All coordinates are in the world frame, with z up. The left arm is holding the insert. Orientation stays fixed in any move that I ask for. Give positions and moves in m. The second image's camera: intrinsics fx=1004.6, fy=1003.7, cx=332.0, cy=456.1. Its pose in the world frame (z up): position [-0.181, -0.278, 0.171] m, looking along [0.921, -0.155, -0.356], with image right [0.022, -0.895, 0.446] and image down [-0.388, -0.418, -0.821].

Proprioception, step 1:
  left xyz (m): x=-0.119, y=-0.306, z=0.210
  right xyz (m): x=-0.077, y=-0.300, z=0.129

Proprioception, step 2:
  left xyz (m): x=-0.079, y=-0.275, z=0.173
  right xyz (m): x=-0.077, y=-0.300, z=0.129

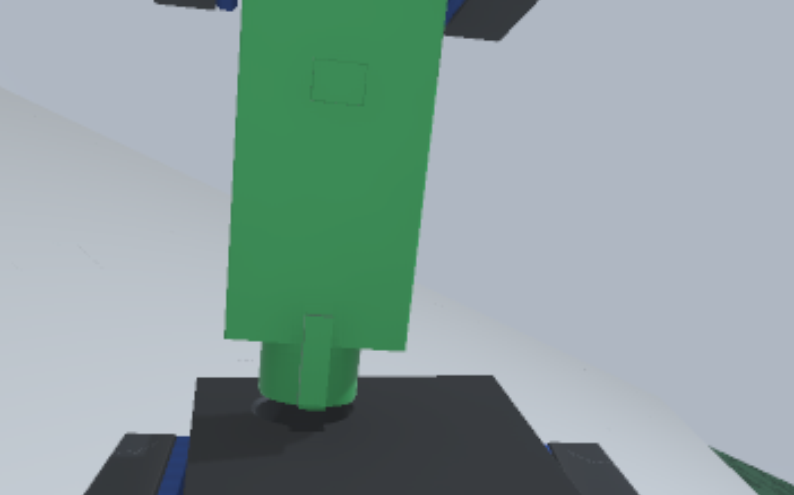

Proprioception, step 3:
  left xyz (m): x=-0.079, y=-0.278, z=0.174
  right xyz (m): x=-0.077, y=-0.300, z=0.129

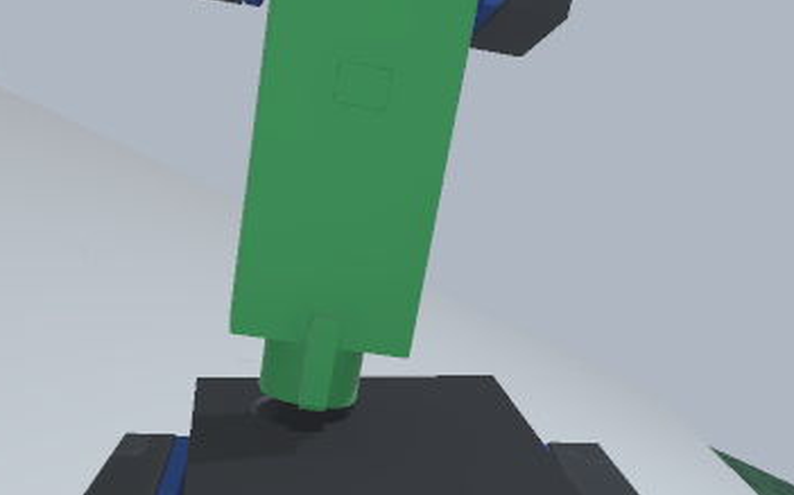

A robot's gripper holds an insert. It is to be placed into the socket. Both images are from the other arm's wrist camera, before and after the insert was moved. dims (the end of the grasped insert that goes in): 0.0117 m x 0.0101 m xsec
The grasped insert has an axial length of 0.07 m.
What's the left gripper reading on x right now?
-0.079
